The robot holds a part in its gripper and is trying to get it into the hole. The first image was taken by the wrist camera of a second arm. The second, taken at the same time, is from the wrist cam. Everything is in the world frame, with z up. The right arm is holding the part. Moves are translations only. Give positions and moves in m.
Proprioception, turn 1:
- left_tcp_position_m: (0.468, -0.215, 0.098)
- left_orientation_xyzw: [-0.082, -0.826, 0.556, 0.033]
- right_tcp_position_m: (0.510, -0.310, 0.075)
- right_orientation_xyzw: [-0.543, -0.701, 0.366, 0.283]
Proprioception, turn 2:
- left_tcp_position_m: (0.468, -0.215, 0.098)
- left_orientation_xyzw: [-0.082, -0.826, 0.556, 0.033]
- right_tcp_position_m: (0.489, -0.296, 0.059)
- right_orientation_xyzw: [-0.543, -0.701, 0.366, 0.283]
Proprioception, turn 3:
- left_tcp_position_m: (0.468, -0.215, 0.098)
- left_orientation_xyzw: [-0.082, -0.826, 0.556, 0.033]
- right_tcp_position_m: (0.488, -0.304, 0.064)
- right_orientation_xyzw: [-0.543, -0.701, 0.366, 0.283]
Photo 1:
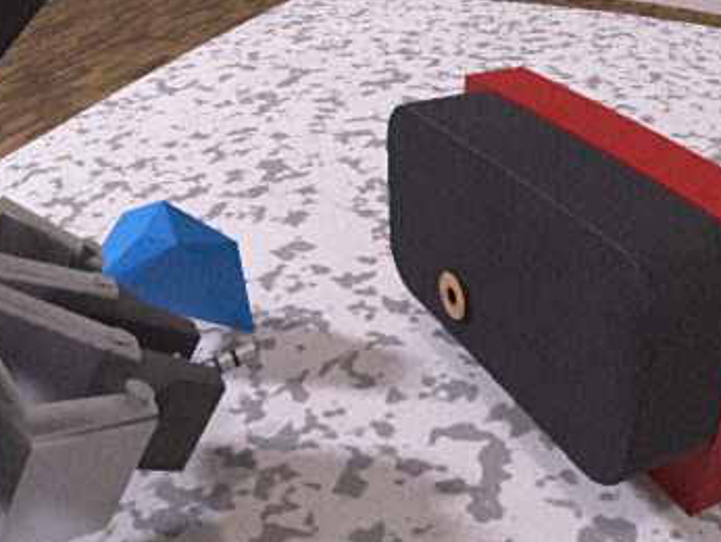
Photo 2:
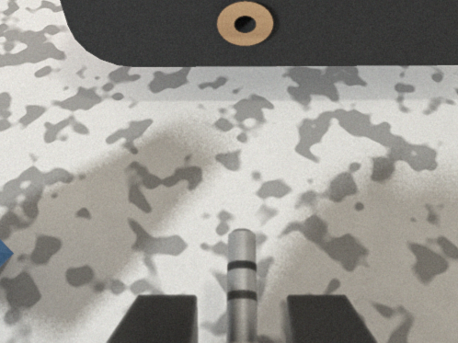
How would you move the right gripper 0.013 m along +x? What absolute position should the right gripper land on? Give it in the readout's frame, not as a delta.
(0.501, -0.304, 0.064)

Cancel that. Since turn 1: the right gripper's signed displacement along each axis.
(-0.022, 0.006, -0.011)

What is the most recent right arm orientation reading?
[-0.543, -0.701, 0.366, 0.283]
